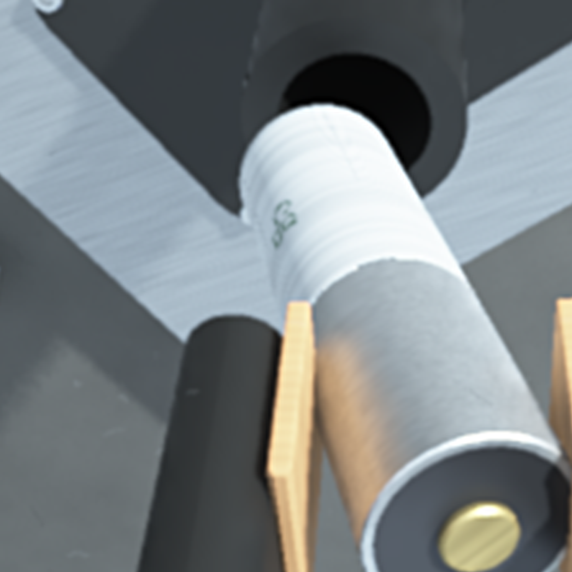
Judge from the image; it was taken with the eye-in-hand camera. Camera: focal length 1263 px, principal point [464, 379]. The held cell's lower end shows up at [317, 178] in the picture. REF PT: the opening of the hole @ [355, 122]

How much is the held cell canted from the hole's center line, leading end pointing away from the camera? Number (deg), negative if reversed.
9
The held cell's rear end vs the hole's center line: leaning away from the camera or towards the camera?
Towards
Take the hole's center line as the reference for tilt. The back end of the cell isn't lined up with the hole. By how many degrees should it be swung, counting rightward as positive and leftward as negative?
-14°
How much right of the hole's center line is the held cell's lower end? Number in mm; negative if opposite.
-4
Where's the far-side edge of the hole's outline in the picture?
[348, 187]
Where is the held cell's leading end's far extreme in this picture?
[314, 247]
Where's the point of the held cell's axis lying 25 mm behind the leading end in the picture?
[363, 281]
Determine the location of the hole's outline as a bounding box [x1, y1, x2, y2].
[277, 52, 431, 187]
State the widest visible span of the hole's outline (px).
154
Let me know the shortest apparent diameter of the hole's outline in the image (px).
134
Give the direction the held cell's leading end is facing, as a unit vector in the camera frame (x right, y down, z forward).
[-0.28, -0.55, 0.79]
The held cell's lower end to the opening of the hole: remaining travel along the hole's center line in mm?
13 mm
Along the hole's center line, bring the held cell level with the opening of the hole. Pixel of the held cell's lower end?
[323, 121]
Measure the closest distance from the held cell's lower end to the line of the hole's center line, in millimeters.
4
